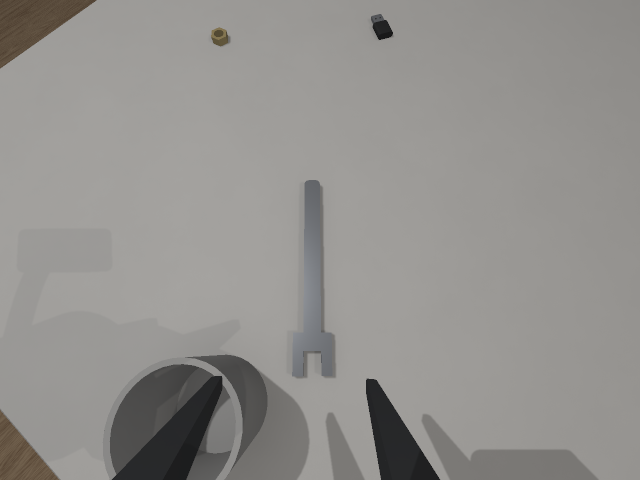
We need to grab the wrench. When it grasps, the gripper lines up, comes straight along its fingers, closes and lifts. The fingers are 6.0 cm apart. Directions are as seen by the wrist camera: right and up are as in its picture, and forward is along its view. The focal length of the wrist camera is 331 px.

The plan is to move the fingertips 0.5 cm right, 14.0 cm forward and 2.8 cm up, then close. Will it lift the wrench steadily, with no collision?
Yes.

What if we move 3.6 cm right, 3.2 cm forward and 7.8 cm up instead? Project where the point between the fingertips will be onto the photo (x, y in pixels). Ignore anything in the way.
(369, 204)

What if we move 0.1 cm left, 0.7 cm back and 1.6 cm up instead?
(290, 351)

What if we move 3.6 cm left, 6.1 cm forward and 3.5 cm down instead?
(242, 397)

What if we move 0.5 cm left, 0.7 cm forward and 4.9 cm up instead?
(283, 264)

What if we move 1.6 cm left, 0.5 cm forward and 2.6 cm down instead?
(257, 439)

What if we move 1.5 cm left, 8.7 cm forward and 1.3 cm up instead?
(281, 309)

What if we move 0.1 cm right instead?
(296, 382)

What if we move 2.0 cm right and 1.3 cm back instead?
(343, 397)
